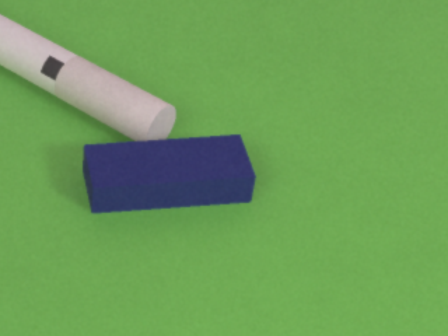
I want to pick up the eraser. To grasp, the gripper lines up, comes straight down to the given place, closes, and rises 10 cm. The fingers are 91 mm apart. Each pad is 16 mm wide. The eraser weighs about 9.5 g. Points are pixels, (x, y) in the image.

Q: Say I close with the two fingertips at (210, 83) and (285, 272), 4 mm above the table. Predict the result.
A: It's held firmly, and lifts cleanly.
